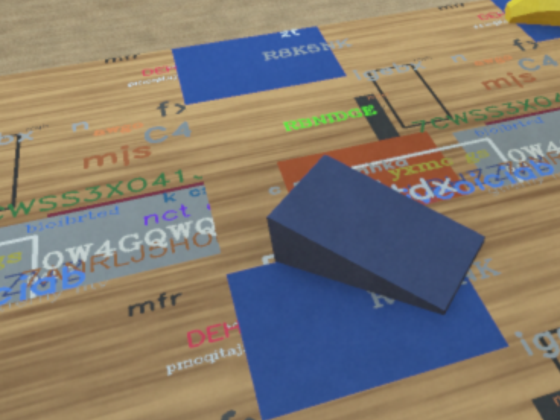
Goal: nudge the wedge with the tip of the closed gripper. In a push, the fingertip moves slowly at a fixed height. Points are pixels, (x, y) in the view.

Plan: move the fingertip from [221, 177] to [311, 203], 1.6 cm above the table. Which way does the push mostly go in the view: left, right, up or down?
right

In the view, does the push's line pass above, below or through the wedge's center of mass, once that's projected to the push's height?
Through it

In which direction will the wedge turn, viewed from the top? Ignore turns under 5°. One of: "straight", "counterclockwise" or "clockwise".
straight
